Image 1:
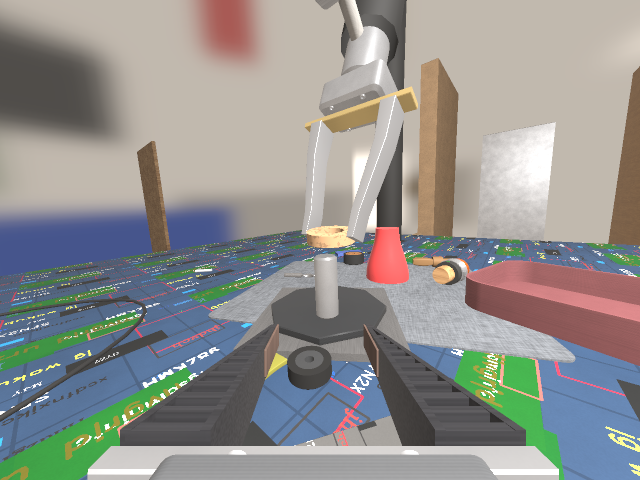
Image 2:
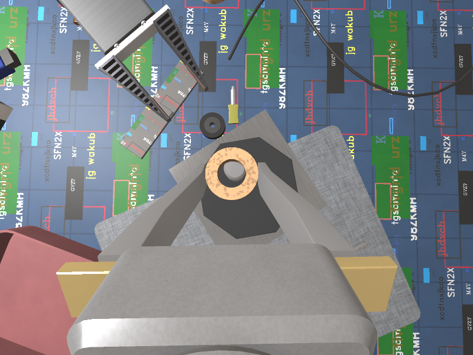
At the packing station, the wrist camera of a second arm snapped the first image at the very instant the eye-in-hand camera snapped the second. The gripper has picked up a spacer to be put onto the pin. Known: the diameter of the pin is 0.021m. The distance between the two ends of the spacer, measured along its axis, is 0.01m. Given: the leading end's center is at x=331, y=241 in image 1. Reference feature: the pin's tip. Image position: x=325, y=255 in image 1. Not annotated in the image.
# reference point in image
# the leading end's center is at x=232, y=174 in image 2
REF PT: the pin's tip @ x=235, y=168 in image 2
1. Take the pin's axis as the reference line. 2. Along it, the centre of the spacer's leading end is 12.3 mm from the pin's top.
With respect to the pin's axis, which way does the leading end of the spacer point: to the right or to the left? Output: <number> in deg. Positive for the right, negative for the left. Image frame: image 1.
1
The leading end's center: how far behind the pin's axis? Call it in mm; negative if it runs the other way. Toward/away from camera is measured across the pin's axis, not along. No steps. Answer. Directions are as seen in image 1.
4.1
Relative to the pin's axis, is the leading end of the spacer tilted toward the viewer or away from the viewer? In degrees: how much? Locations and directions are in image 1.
away, 6°
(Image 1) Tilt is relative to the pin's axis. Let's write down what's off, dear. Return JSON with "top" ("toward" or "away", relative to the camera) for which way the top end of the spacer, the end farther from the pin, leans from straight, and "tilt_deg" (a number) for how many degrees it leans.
{"top": "toward", "tilt_deg": 6}
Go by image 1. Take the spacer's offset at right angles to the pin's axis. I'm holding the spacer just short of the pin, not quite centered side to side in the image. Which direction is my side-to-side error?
Rightward.
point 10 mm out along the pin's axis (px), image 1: x=324, y=244
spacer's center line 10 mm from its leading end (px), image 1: x=330, y=230
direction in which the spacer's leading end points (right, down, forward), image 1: [0.06, 0.97, 0.25]
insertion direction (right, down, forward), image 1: [0.04, 0.99, 0.15]
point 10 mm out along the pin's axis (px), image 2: x=234, y=167
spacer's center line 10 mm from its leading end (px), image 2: x=231, y=173
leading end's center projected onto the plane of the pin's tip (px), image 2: x=232, y=175
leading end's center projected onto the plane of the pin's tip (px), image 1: x=331, y=254
